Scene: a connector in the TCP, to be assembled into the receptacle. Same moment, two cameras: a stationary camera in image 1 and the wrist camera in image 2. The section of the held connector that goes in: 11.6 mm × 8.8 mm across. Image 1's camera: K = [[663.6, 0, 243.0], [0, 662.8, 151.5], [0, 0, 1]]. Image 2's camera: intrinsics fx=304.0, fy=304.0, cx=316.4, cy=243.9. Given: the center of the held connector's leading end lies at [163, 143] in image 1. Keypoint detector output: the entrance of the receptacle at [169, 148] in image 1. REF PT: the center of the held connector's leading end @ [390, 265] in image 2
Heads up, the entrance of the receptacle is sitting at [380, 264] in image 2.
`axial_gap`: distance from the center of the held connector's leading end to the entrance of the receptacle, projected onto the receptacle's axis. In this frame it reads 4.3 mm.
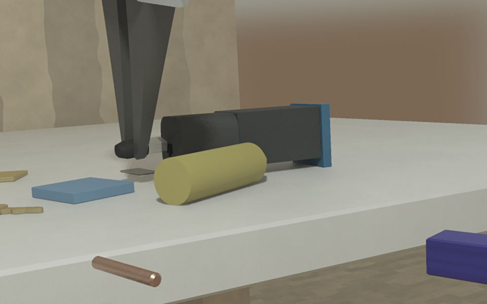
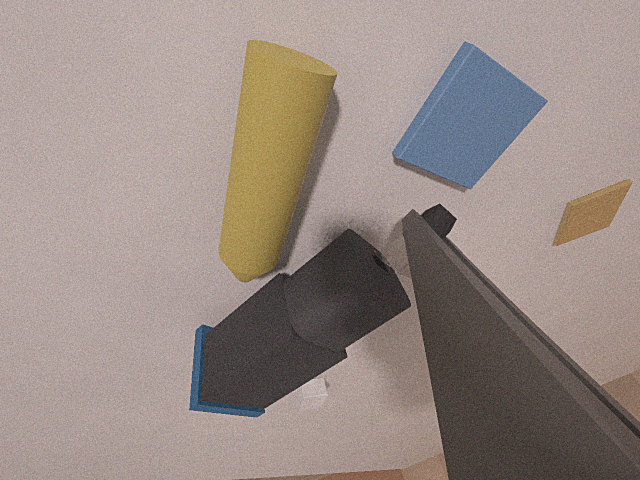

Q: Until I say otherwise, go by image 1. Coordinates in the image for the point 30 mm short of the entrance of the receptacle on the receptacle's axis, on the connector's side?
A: [129, 152]
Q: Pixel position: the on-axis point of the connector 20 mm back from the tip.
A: [138, 147]
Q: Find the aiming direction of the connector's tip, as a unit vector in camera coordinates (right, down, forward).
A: [0.83, -0.17, 0.54]
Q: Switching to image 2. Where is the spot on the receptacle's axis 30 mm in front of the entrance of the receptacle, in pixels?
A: [431, 226]
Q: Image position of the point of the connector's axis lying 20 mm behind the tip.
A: [421, 236]
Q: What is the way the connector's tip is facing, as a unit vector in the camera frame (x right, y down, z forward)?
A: [-0.62, 0.69, 0.38]
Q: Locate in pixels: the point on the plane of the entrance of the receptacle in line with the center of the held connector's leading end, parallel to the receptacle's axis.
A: [383, 270]
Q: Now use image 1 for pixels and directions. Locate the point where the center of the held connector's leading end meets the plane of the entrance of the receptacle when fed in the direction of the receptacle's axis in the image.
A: [169, 142]
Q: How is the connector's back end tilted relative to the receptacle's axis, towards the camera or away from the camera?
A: Towards
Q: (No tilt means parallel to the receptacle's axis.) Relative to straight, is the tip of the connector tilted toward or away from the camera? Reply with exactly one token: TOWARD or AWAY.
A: AWAY
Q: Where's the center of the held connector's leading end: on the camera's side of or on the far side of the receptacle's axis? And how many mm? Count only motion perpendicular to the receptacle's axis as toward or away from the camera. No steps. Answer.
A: 0.8 mm to the camera's side
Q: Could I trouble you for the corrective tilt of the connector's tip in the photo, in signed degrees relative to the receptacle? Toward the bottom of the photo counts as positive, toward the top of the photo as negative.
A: +4.3°
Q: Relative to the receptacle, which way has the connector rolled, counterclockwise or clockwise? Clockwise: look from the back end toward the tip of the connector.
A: Clockwise
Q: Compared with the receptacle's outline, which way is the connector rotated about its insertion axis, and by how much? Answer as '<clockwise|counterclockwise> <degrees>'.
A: clockwise 18.7
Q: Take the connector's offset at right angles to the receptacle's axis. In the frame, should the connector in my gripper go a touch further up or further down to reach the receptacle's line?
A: down
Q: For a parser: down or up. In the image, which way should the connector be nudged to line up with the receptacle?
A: down
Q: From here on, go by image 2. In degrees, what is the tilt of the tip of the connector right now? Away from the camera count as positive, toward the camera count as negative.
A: +3.3°
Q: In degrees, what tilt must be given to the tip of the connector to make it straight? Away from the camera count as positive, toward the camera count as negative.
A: -3.3°
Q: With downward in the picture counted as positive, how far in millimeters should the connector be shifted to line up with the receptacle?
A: -3.3 mm
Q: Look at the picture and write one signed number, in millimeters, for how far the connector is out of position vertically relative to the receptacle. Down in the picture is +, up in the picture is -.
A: +3.3 mm
